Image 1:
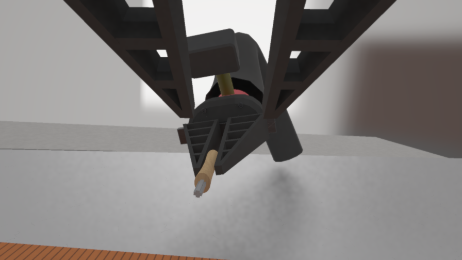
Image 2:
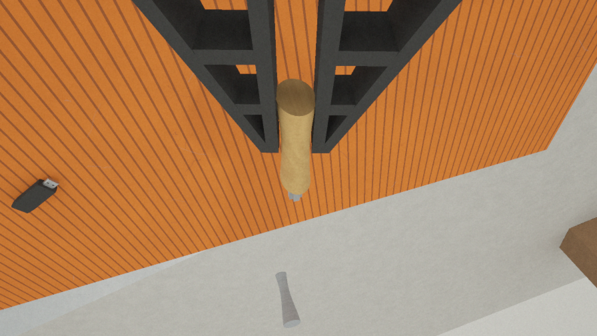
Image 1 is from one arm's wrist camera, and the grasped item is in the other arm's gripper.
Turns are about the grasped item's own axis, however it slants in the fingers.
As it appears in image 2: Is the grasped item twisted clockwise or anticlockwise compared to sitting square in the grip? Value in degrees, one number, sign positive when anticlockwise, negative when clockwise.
14

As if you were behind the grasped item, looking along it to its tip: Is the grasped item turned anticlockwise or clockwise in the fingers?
anticlockwise

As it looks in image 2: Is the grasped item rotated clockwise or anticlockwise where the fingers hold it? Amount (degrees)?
14 degrees anticlockwise

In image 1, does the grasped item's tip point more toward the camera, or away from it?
toward

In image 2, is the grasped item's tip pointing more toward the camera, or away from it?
away
